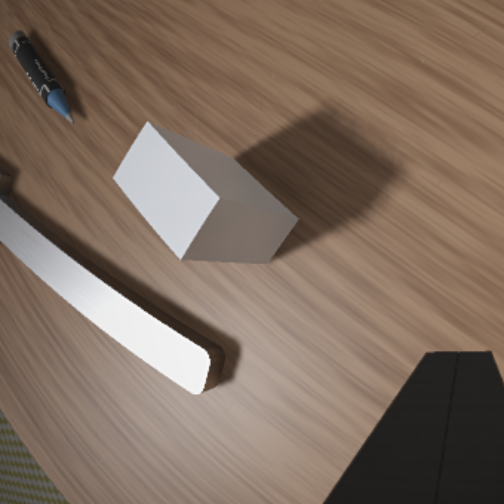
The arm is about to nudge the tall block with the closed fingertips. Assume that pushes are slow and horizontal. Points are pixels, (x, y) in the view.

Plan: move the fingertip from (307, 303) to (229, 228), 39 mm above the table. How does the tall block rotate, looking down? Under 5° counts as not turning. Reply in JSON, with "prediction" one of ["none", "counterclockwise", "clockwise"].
{"prediction": "none"}
